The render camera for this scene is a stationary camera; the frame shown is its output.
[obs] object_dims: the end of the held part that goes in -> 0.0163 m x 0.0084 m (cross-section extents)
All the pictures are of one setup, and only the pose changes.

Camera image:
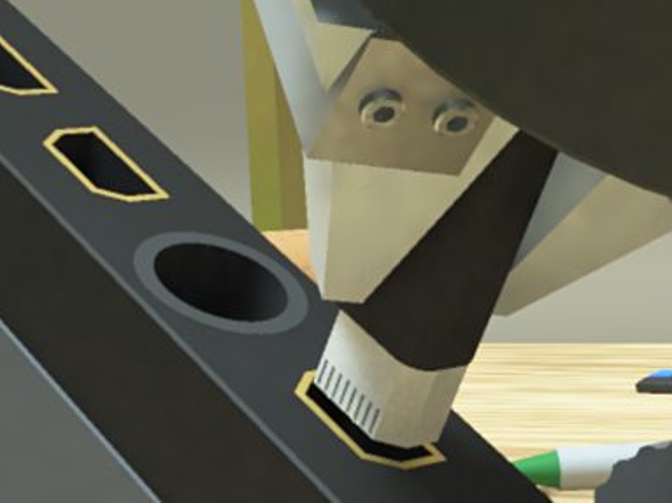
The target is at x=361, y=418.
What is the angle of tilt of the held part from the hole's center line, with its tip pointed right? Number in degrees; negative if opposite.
0

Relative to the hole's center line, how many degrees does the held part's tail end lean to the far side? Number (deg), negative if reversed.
0

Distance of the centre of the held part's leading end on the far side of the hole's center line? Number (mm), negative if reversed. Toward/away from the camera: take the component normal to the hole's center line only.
0

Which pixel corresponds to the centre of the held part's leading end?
x=367, y=406

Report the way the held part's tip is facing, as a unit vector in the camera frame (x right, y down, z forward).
[-0.27, 0.87, 0.41]

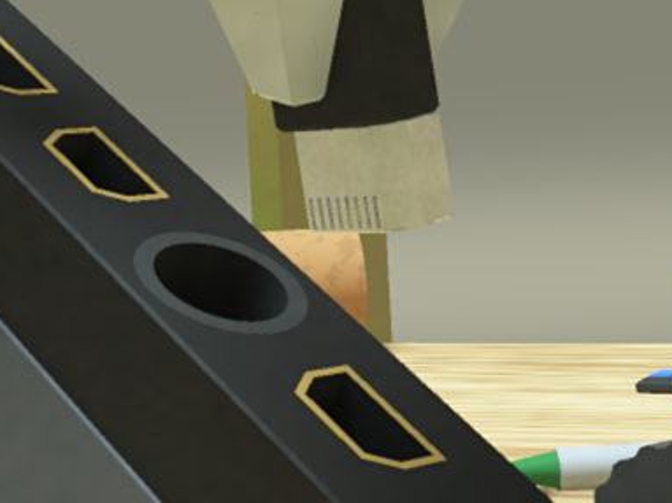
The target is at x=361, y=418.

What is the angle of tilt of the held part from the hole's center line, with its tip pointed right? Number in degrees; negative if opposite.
30

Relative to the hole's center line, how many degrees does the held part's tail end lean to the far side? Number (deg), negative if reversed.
16

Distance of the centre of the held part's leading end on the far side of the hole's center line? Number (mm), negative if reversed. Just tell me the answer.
-11

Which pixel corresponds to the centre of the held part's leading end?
x=374, y=225

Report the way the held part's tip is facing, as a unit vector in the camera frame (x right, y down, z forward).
[0.16, 0.98, 0.05]

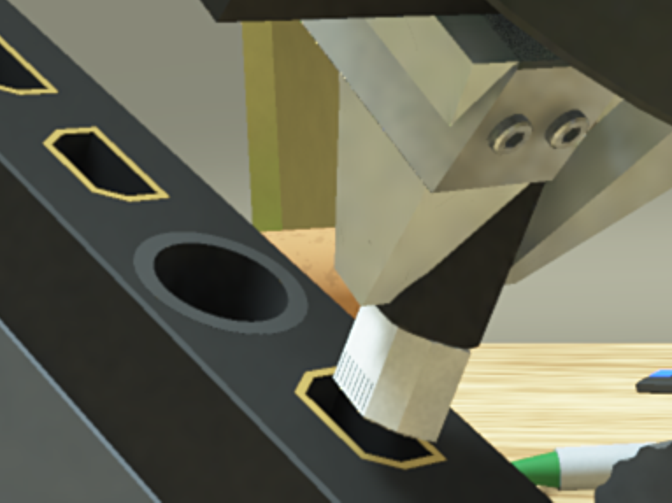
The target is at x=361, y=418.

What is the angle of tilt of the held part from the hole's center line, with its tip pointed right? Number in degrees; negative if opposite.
0

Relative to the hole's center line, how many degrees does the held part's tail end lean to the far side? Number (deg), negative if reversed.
15

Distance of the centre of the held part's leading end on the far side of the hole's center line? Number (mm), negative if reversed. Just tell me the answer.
-5

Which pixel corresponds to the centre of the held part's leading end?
x=379, y=406

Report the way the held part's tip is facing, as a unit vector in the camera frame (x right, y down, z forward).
[-0.34, 0.93, 0.16]

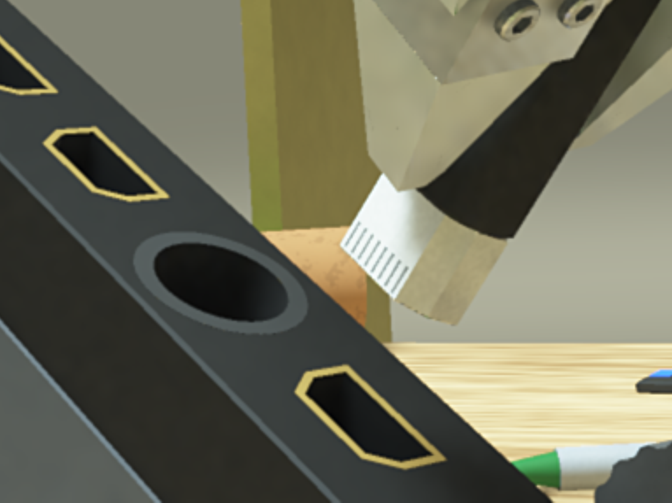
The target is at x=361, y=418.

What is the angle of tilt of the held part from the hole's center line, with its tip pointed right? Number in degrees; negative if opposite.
-10

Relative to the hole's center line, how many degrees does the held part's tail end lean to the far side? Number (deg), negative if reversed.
13

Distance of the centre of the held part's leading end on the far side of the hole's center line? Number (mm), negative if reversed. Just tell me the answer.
-4

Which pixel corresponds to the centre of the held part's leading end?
x=391, y=280

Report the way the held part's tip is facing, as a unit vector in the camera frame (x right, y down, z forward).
[-0.48, 0.85, 0.22]

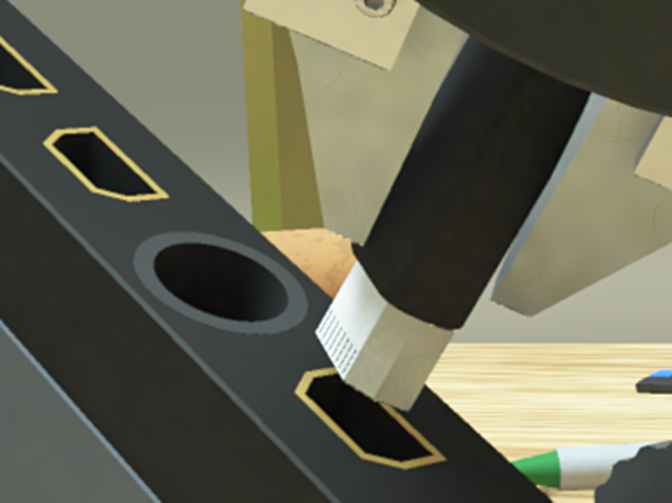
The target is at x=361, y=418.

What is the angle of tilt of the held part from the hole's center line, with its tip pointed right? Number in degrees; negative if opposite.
-8

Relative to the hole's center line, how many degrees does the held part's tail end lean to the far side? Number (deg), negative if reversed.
11

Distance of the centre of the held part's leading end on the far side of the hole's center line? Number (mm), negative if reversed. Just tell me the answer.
5

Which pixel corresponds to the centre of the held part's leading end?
x=357, y=367

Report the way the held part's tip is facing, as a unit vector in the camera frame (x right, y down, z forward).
[-0.45, 0.86, 0.25]

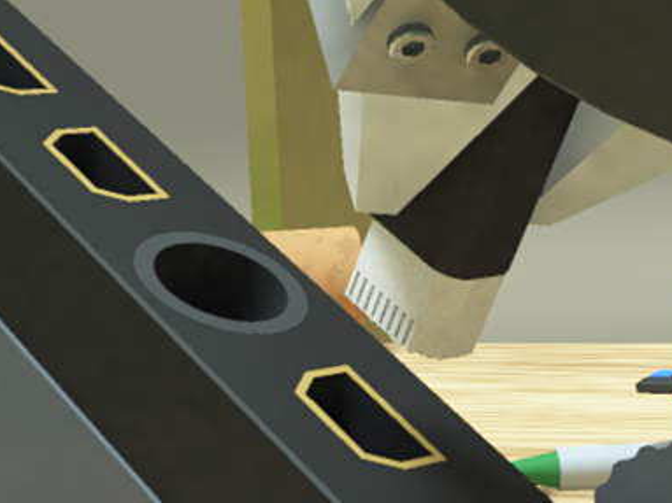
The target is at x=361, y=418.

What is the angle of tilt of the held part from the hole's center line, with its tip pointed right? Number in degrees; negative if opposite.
0

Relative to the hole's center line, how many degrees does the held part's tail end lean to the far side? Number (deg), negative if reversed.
0

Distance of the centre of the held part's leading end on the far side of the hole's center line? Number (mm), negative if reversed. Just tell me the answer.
0

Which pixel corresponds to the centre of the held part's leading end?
x=400, y=319

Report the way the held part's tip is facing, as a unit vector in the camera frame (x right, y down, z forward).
[-0.28, 0.87, 0.41]

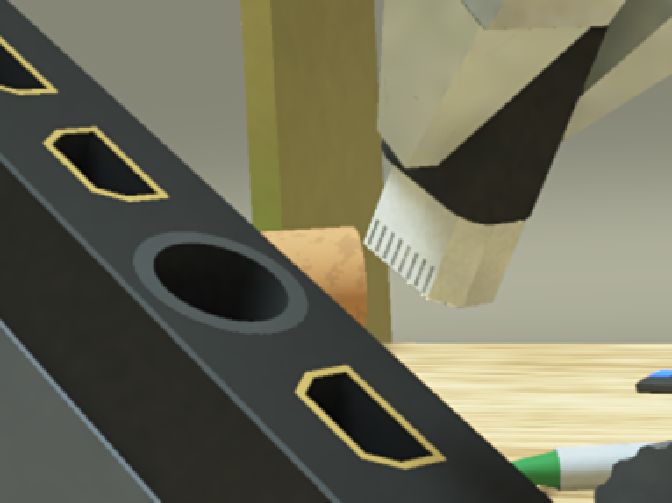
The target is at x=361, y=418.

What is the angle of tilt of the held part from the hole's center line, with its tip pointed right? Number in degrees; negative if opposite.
0

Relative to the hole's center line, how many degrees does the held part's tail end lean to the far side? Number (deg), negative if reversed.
0

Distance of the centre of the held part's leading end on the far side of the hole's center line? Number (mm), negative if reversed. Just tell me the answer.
0

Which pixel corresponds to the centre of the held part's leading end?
x=420, y=268

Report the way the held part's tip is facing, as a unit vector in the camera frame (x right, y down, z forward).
[-0.27, 0.87, 0.41]

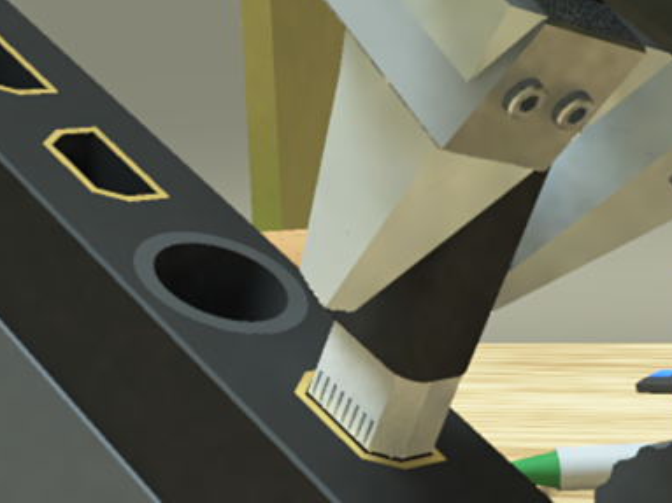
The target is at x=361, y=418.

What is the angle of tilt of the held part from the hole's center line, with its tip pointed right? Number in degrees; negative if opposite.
0

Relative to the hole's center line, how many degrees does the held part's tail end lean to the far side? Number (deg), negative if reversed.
0

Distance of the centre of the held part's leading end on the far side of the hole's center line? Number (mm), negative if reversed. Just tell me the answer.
0

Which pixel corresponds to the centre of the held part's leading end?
x=362, y=417

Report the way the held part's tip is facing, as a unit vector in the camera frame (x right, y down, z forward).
[-0.27, 0.87, 0.41]
